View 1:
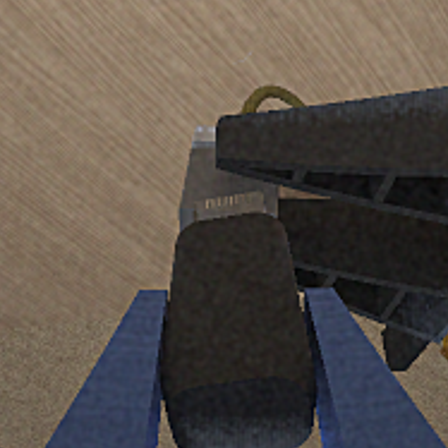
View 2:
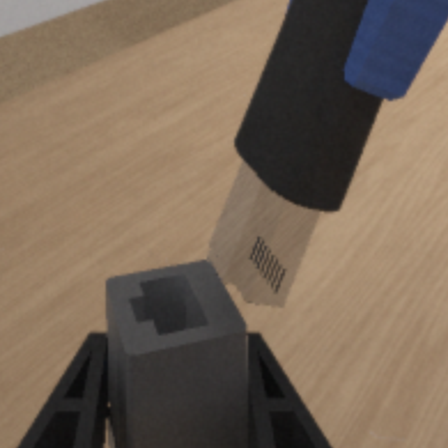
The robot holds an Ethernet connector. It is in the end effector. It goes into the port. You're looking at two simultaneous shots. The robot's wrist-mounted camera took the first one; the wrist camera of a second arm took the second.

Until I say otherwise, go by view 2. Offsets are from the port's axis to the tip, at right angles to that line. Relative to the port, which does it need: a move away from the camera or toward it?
toward

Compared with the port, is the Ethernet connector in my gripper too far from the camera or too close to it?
It's too far from the camera.

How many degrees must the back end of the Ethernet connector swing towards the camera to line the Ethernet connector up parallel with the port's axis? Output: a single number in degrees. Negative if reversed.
+1.3

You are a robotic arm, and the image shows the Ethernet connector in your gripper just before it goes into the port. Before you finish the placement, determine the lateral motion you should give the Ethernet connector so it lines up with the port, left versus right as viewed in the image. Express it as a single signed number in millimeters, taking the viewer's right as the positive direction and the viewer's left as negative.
-10 mm

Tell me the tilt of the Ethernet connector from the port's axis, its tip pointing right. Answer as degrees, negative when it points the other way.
-25.1

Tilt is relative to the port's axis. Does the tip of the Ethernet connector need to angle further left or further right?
Further right

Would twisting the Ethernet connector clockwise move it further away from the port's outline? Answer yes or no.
No

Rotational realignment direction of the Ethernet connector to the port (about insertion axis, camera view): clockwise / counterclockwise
clockwise

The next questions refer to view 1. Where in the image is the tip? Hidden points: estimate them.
x=231, y=212

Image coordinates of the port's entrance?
x=227, y=240

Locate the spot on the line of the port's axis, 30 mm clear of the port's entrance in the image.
x=208, y=381

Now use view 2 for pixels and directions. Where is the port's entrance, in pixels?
x=172, y=302

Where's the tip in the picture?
x=243, y=276

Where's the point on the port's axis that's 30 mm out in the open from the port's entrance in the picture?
x=167, y=84

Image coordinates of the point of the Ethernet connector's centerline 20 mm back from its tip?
x=296, y=144

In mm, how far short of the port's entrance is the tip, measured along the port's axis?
2 mm

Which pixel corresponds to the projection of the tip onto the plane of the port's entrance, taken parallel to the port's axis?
x=244, y=292

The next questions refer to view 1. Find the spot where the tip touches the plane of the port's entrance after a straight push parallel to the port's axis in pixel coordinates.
x=232, y=203
